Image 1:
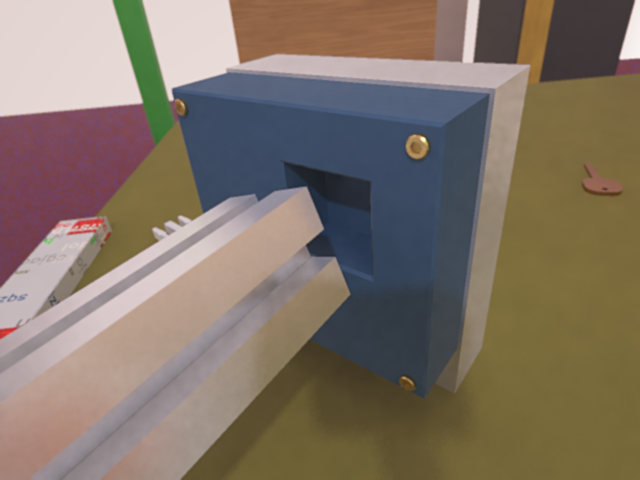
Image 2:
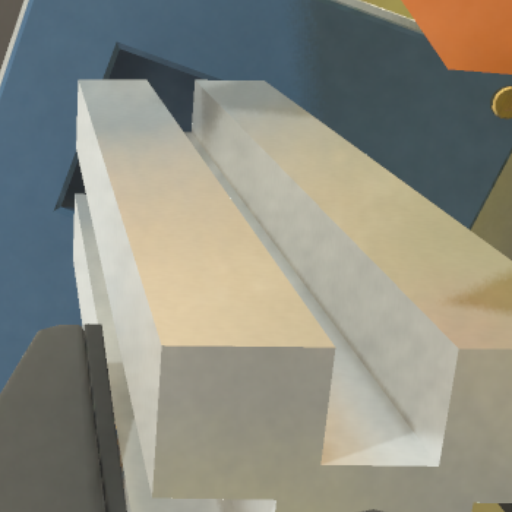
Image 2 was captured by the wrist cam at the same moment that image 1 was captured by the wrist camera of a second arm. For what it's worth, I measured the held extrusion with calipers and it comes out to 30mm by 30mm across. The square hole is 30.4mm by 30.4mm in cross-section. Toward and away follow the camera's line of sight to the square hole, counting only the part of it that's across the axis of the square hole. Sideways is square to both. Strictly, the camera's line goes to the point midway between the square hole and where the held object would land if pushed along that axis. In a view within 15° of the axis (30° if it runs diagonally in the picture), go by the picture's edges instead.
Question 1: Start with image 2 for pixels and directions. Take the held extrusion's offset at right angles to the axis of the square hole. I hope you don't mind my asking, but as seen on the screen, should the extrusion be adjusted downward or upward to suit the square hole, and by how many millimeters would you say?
Downward, 1.7 mm
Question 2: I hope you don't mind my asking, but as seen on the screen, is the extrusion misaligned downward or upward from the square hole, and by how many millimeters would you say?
Upward, 1.7 mm
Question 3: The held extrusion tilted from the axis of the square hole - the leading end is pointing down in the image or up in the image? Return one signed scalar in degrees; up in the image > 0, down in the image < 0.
-1
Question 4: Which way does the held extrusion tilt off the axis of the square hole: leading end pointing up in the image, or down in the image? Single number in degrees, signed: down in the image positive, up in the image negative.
1
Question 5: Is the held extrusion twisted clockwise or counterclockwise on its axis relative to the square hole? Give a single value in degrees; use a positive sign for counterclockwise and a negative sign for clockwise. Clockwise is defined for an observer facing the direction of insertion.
19
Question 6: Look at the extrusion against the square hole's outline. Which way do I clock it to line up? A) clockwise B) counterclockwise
A
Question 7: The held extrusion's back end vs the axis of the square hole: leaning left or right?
Right
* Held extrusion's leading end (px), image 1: [287, 243]
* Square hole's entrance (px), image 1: [325, 220]
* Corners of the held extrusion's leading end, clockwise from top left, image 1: [229, 197], [306, 186], [350, 294], [273, 287]
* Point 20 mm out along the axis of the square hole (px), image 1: [280, 253]
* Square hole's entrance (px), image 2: [167, 159]
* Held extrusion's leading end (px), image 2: [165, 171]
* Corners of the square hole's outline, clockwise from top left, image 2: [119, 49], [280, 107], [212, 261], [60, 208]
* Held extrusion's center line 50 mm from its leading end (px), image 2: [210, 256]
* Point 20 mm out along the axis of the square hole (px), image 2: [175, 185]
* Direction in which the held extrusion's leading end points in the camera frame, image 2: [0.03, -0.38, 0.92]
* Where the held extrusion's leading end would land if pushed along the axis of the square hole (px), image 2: [159, 149]
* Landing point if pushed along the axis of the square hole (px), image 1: [328, 215]
